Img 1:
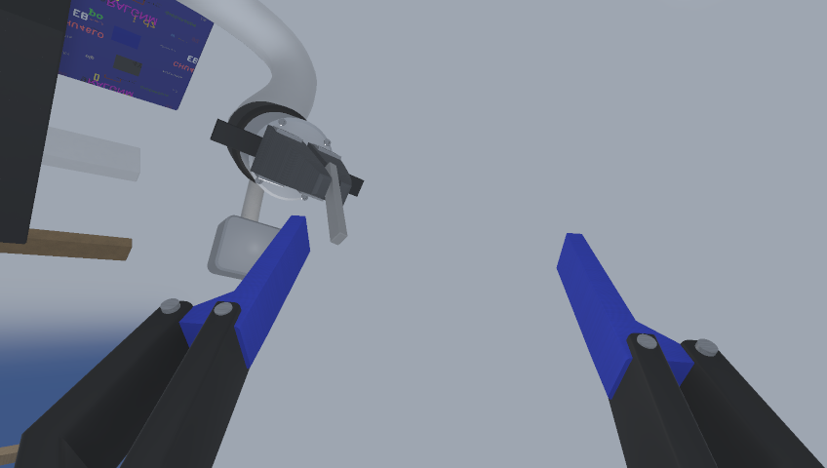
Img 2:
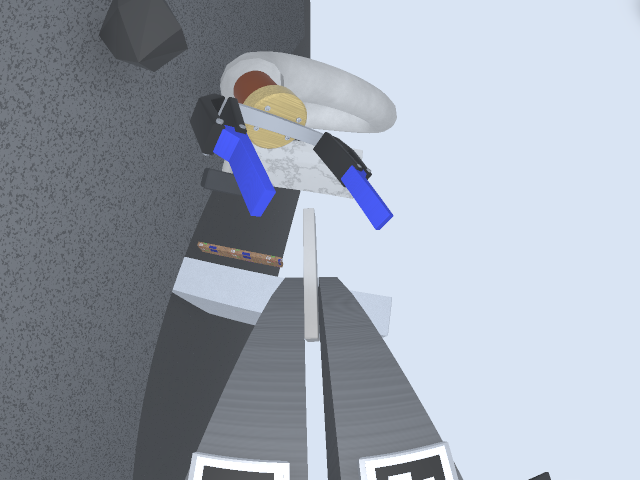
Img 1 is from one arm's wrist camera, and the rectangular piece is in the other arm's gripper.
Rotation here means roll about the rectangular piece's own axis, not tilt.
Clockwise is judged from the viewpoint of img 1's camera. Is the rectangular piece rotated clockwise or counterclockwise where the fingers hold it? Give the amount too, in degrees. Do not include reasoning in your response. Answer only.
8 deg clockwise
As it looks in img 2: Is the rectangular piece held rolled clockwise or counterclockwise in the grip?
counterclockwise
